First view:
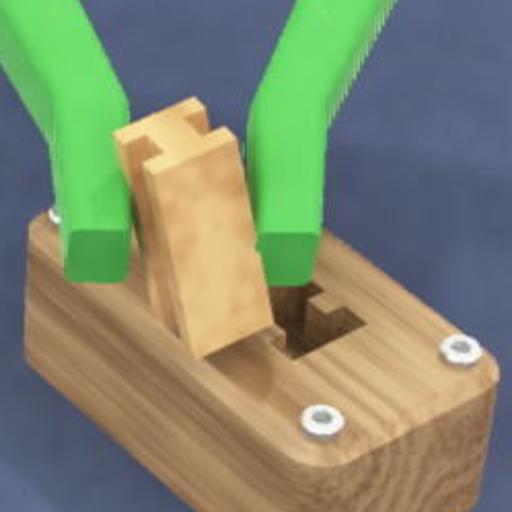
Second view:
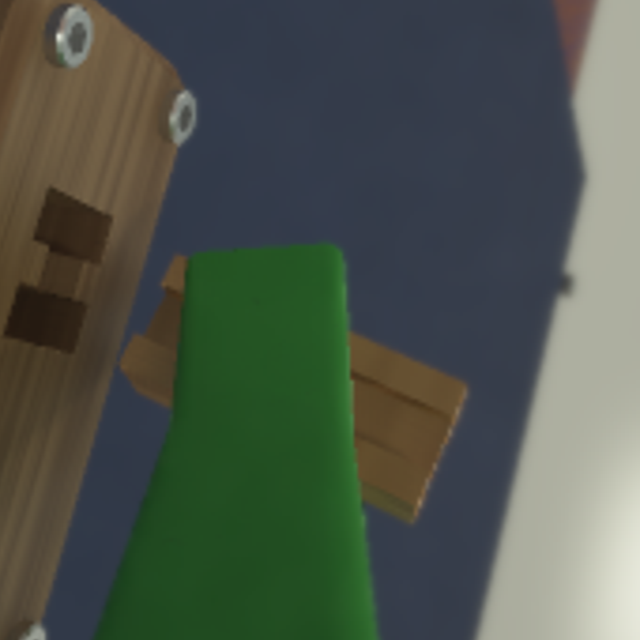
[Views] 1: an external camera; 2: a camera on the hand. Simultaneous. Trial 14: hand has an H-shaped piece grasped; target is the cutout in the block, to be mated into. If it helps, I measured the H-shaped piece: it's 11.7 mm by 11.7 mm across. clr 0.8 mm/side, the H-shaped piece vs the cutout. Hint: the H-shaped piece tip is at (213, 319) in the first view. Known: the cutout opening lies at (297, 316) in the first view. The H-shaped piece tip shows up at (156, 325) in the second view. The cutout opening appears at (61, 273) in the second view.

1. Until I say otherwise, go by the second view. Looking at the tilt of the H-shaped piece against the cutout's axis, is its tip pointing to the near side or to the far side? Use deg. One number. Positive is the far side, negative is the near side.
-10
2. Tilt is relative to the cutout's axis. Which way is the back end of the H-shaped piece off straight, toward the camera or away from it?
Away from the camera, by 10°.
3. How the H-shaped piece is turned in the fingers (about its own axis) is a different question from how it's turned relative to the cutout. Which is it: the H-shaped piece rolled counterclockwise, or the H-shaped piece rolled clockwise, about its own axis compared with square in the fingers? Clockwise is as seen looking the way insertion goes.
counterclockwise
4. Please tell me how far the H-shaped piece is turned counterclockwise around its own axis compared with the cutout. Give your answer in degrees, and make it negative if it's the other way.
-12
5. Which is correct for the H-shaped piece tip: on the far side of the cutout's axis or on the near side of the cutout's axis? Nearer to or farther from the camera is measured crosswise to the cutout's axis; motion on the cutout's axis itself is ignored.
far side
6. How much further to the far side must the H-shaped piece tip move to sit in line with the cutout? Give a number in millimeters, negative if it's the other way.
-13.1
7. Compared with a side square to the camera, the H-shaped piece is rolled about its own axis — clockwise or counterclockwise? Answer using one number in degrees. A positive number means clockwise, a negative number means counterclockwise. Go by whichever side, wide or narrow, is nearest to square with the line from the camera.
11
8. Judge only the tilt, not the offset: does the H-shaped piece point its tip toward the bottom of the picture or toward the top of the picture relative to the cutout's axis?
up
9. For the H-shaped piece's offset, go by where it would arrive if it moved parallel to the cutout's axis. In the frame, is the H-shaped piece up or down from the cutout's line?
It's down from the line in the frame.
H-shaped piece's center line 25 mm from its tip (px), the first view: (180, 164)
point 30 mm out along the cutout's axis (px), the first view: (317, 132)
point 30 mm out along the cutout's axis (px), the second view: (378, 353)
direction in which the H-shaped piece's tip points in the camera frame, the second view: [-0.90, -0.37, 0.23]
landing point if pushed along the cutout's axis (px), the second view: (117, 315)
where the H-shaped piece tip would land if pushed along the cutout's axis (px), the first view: (211, 345)
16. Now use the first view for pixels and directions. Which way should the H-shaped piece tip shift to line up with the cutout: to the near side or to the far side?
far side
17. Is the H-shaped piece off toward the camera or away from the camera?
toward the camera
